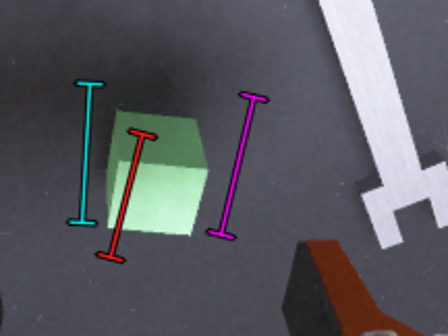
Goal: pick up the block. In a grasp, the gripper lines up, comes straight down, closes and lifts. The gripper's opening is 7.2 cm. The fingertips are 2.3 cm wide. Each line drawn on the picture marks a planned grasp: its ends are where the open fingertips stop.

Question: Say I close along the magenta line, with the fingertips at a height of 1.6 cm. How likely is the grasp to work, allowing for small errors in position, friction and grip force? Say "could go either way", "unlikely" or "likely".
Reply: unlikely
